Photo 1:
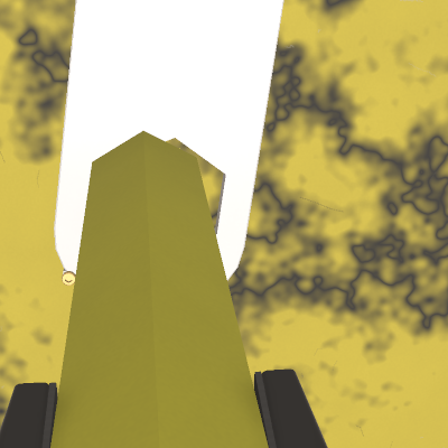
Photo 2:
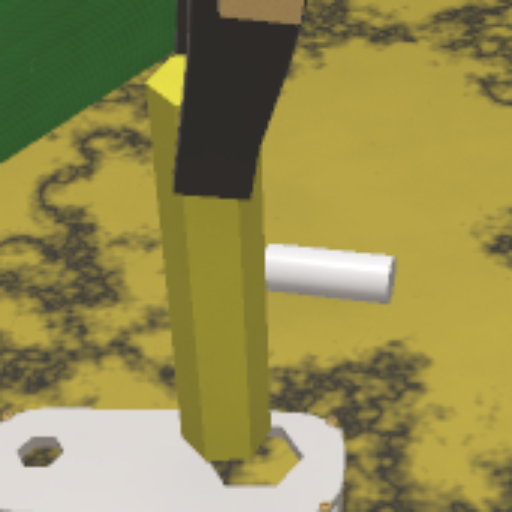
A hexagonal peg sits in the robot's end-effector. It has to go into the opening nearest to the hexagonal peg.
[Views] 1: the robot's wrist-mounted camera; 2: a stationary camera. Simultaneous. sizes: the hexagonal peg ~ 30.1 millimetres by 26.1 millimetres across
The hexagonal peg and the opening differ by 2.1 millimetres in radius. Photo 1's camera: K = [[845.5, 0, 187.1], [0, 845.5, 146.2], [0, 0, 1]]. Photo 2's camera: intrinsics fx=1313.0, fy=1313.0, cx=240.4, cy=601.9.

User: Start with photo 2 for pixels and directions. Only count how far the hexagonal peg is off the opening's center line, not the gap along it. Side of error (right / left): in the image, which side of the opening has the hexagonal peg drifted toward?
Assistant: Left
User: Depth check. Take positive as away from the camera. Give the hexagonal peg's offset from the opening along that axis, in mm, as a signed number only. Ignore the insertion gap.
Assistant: -5.6
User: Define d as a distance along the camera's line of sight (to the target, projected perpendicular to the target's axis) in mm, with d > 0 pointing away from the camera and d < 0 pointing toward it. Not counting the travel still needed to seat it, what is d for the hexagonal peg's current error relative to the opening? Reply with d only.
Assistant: -5.6
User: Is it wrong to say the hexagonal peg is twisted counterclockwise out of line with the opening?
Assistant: No
